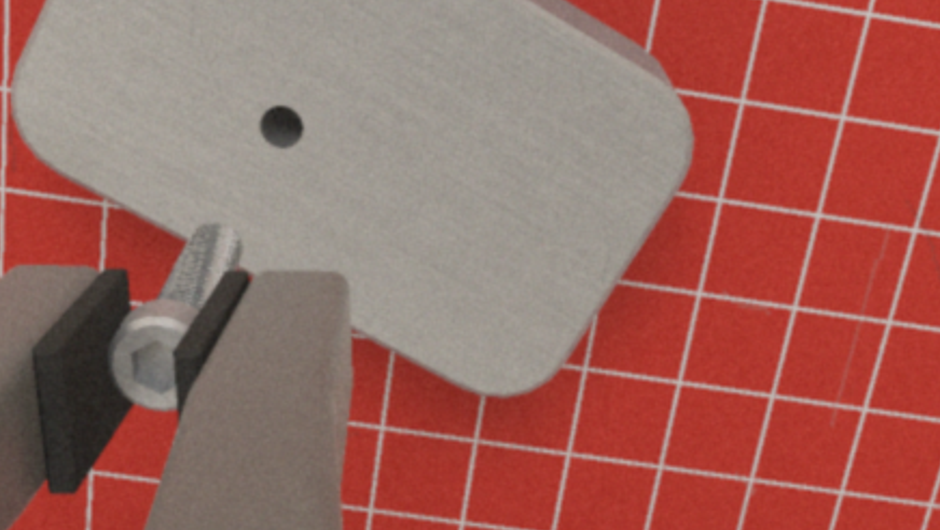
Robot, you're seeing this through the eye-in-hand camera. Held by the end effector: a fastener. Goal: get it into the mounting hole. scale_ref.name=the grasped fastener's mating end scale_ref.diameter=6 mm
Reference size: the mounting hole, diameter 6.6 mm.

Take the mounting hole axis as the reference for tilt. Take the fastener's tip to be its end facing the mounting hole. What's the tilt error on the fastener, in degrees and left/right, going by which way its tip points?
1.9° left
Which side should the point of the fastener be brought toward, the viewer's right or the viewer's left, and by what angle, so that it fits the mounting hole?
The viewer's right, 1.9°
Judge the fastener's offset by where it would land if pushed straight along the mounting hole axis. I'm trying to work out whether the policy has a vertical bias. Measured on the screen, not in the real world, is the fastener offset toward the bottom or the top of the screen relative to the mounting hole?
Top
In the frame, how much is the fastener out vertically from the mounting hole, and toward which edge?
1 mm, toward the top edge
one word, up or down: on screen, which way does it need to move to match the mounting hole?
down
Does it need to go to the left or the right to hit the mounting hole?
left
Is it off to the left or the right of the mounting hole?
right
